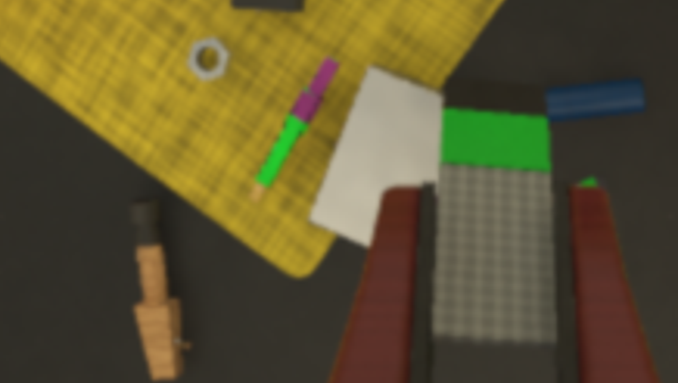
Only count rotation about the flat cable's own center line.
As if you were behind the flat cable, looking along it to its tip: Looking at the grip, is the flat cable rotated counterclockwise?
No
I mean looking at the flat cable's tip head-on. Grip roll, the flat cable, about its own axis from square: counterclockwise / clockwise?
Counterclockwise
